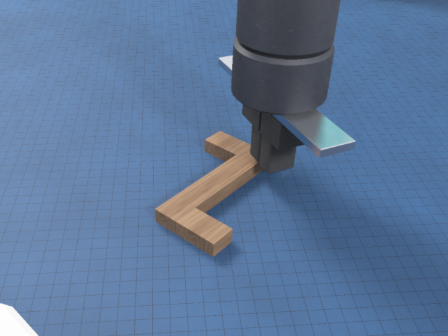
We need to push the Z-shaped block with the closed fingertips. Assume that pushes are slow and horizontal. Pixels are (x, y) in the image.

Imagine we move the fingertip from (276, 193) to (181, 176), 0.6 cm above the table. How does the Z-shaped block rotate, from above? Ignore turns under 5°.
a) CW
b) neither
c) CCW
c
